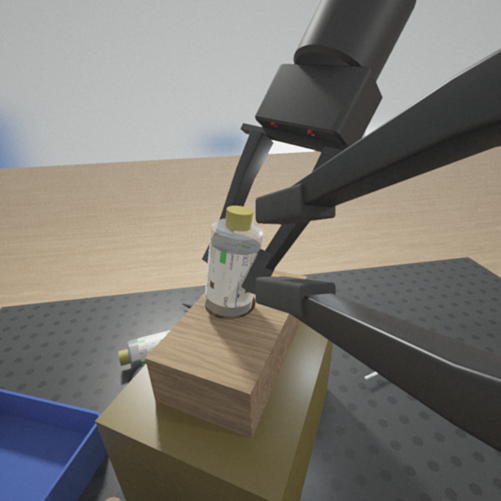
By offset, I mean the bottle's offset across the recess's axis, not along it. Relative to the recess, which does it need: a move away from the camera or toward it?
away
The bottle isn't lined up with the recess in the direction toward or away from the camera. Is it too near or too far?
Too near
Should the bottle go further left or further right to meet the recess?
right
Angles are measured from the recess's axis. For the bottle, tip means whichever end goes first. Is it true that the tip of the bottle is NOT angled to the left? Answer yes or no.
no
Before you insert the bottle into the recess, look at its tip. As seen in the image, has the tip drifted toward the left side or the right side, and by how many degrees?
The left side, 9 degrees
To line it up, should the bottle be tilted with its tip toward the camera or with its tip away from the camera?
Tilt it 2° with its tip away from the camera.
